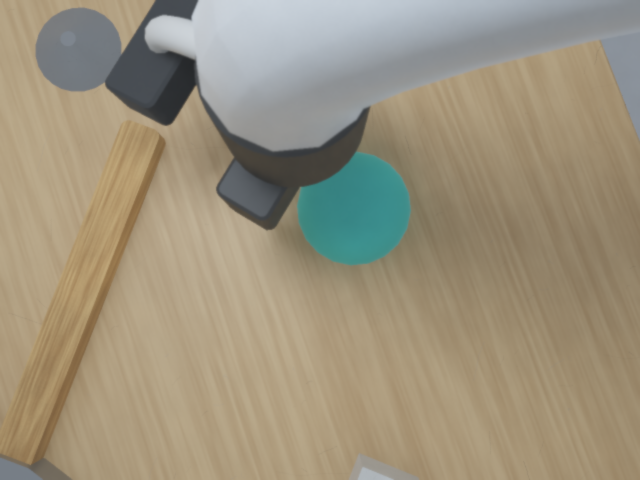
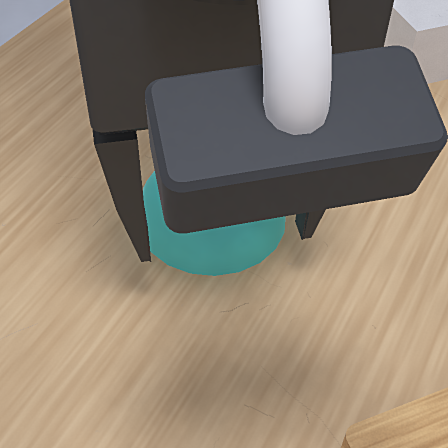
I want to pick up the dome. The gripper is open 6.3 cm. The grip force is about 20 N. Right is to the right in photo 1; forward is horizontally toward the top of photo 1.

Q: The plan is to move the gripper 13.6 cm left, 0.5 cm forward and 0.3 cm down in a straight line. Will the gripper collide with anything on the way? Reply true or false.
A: false
